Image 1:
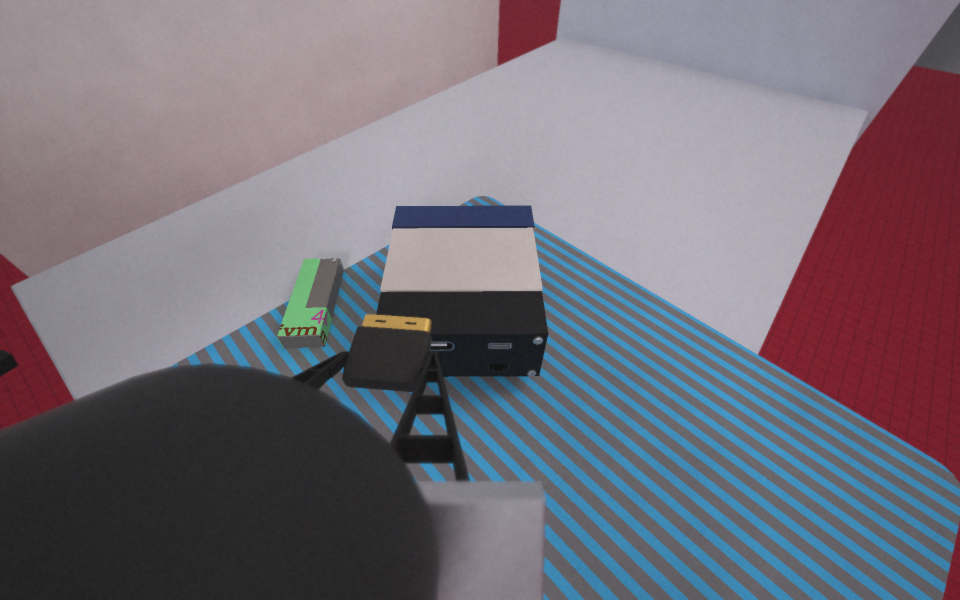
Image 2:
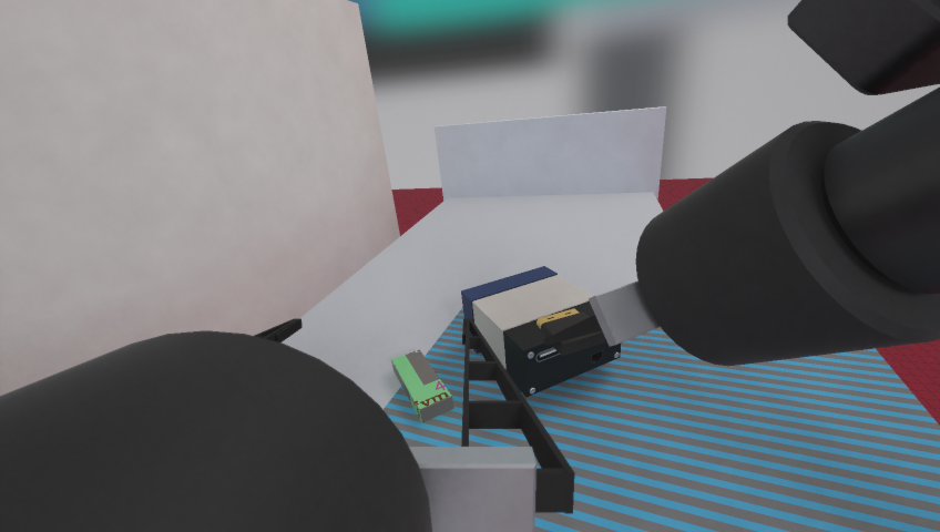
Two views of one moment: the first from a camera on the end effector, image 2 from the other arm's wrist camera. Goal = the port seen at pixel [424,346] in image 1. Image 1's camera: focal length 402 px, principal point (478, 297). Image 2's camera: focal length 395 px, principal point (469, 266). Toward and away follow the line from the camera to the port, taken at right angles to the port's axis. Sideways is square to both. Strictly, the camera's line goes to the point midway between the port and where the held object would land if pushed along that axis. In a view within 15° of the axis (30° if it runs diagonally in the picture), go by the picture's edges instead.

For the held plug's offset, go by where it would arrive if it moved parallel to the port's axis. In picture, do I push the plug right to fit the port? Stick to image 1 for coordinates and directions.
Yes

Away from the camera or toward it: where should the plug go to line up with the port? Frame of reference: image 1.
Away from it

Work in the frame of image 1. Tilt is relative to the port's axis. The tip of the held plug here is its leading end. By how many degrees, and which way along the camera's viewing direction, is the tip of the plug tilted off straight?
4° toward the camera

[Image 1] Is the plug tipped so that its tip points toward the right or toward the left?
Its tip points toward the right.
